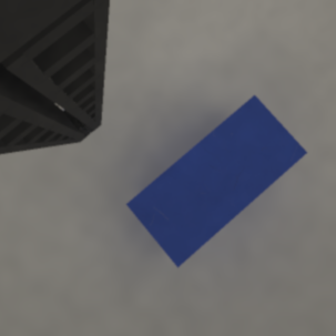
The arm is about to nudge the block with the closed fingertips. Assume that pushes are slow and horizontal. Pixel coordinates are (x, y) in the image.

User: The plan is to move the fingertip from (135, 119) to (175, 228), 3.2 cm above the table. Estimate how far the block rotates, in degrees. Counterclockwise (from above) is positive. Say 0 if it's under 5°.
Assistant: 37
